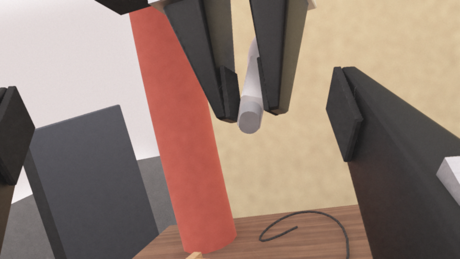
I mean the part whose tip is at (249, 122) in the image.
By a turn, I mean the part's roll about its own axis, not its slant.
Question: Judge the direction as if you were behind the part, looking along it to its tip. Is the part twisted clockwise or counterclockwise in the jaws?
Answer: counterclockwise
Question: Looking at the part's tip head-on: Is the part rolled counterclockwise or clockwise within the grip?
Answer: clockwise
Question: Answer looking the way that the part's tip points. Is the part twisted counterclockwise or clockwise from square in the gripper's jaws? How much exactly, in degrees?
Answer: counterclockwise, 26.2°
